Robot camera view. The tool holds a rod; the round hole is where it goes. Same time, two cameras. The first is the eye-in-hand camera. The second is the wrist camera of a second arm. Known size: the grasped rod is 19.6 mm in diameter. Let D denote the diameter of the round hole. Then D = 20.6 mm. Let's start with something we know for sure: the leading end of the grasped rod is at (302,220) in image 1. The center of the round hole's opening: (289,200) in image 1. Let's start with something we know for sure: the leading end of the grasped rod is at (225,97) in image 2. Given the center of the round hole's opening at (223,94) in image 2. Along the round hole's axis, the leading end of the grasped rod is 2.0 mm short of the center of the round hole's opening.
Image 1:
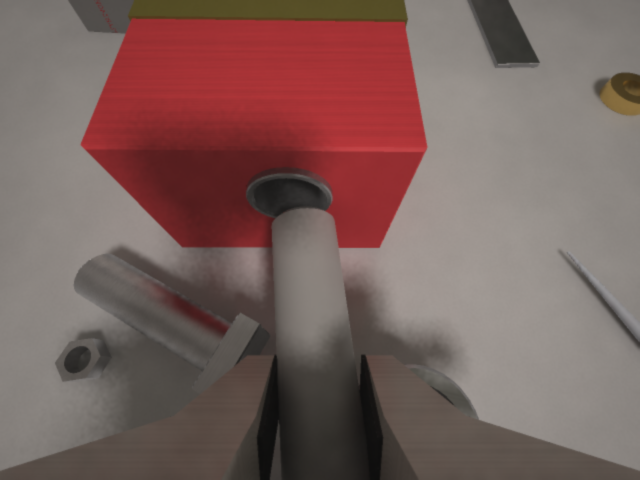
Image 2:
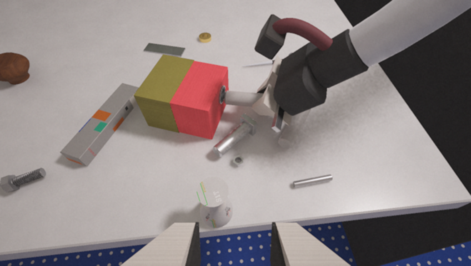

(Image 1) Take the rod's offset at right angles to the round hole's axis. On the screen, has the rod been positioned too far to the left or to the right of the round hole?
It has been positioned too far to the right.
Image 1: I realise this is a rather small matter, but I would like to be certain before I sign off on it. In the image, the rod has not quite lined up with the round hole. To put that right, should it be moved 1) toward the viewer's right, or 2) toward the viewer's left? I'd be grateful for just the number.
2
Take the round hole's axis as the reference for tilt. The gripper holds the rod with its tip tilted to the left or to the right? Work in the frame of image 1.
The tip is tilted to the left.
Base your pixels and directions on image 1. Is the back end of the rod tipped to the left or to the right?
right
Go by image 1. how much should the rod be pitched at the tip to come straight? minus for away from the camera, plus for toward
+3°
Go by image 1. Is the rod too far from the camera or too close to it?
Too far from the camera, by 8.0 mm.
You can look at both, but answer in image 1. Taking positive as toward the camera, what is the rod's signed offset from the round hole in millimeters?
-8.0 mm
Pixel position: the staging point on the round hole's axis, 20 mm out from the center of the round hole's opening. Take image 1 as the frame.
(286,265)
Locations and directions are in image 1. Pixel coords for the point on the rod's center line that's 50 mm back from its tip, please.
(319,398)
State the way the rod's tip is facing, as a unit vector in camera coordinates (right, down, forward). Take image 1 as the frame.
[-0.10, -0.89, 0.45]
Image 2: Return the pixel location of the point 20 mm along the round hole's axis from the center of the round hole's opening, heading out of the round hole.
(237,97)
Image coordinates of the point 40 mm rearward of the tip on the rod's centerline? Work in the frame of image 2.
(254,100)
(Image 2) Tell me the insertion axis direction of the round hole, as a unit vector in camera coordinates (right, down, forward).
[-0.96, -0.22, 0.15]
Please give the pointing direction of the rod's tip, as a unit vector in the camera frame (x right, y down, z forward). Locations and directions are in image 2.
[-0.99, -0.11, 0.13]
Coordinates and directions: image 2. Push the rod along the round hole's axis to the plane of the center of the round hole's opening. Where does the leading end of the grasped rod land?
(224,97)
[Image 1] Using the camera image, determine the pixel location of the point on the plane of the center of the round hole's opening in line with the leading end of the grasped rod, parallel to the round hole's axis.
(303,214)
